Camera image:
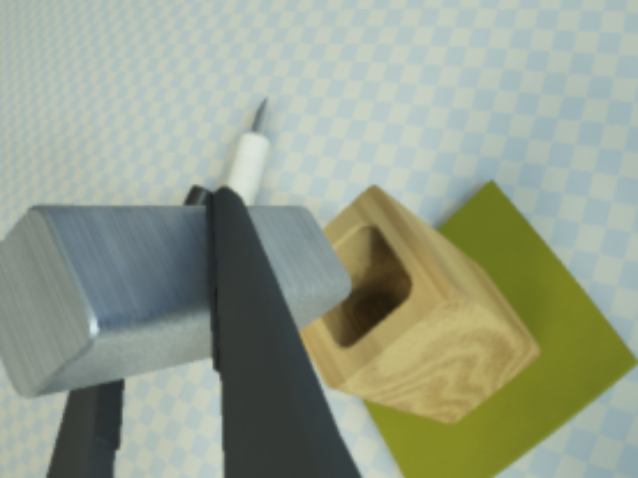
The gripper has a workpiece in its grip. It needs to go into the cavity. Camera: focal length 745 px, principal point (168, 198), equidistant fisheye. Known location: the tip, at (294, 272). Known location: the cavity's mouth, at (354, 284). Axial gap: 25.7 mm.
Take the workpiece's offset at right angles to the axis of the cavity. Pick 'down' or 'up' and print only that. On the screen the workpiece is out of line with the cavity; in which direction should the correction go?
up
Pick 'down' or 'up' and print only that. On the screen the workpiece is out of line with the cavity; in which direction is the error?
down
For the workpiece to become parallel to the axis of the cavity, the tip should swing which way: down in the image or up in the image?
Down
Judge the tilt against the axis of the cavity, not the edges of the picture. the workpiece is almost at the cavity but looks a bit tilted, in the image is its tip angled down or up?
its tip is angled up.
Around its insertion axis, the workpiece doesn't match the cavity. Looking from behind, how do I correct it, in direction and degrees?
Counter-clockwise by 9°
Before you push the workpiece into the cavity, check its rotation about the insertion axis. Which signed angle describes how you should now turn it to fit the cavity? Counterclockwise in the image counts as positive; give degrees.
+9°
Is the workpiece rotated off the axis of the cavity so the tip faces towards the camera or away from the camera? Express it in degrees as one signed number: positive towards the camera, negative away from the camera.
-12
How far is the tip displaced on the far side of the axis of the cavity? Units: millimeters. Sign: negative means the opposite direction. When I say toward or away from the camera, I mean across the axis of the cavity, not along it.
-3.5
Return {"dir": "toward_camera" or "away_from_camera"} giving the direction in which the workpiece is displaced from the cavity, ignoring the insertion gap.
{"dir": "toward_camera"}
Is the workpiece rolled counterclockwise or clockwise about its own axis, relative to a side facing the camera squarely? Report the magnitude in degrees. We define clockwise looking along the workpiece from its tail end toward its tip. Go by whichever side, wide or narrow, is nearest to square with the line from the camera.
26° counterclockwise
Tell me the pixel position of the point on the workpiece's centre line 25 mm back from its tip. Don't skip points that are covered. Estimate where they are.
(218, 282)
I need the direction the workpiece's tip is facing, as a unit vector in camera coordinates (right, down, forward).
[0.66, 0.01, 0.75]
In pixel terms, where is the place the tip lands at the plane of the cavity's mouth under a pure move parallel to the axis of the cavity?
(357, 304)
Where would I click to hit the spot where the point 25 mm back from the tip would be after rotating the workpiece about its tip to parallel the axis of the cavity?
(214, 232)
